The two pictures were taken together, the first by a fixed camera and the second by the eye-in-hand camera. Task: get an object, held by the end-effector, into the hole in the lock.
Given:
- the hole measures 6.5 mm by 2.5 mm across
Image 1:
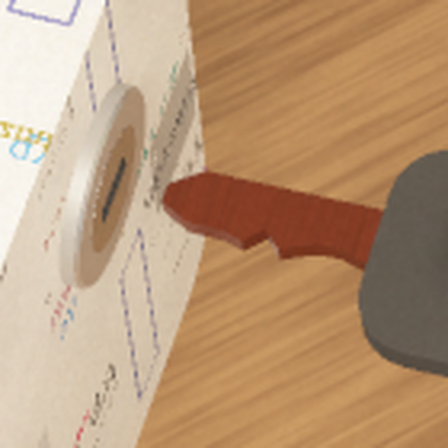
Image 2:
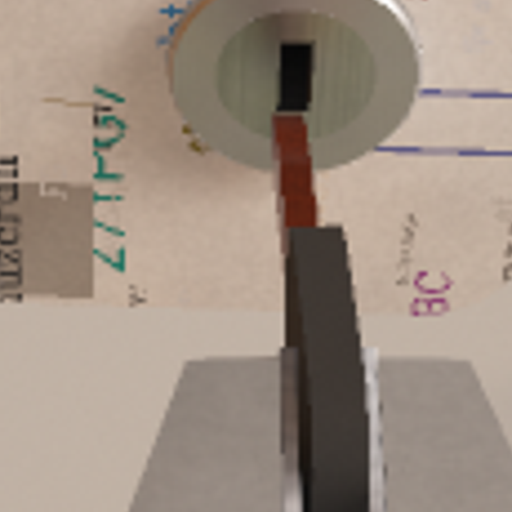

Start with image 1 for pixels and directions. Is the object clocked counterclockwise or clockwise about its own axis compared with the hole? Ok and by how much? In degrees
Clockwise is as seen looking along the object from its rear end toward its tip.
counterclockwise, 2 degrees

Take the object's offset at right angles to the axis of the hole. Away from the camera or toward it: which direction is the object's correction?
Toward the camera.

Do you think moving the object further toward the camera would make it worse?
No

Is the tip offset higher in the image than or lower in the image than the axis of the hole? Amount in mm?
0 mm

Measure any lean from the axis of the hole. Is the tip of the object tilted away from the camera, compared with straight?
Yes

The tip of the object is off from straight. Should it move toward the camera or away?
toward
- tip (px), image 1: (165, 198)
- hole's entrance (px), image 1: (113, 189)
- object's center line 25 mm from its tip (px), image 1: (423, 255)
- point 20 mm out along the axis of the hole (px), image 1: (319, 241)
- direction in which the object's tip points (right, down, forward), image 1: [-0.96, -0.19, 0.19]
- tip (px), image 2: (286, 123)
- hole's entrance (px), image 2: (295, 77)
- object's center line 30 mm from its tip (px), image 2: (321, 415)
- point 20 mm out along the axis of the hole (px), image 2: (301, 250)
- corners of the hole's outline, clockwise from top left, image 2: (281, 41), (315, 42), (309, 111), (276, 110)
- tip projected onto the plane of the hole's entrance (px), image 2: (285, 85)
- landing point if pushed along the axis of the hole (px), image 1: (116, 185)
